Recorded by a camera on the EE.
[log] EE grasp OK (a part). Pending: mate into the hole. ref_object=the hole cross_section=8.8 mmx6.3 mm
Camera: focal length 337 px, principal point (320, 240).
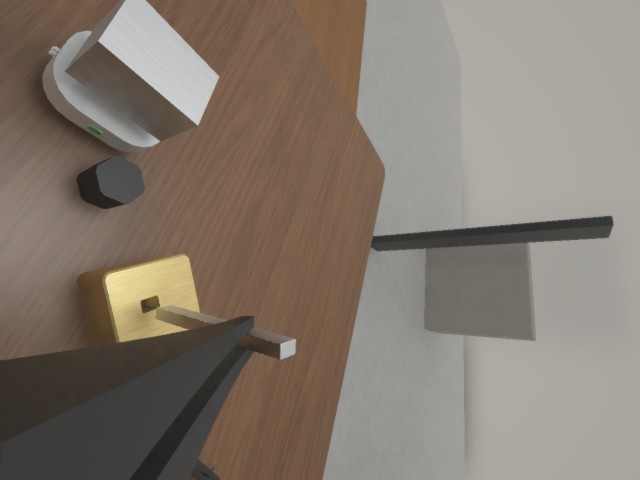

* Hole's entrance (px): (150, 304)
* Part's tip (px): (163, 311)
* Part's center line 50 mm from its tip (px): (239, 334)
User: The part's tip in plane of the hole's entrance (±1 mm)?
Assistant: No
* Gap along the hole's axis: 1.2 cm
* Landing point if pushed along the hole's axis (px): (149, 310)
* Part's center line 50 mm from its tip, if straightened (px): (239, 318)
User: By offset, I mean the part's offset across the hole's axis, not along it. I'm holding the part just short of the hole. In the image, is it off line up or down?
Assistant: down
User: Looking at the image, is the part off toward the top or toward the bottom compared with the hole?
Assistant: It's off toward the bottom of the image.
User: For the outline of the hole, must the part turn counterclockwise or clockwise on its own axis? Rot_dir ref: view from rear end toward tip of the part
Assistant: Counterclockwise
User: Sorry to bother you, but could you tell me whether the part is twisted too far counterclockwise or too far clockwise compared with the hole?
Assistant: Clockwise
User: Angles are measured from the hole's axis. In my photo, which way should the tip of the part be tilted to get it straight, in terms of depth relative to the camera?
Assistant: Away from the camera
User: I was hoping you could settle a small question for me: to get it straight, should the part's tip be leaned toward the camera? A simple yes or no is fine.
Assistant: No
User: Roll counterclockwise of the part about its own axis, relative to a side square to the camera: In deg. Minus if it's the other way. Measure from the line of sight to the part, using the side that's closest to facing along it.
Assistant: 24
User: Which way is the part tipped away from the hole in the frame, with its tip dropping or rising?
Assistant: rising
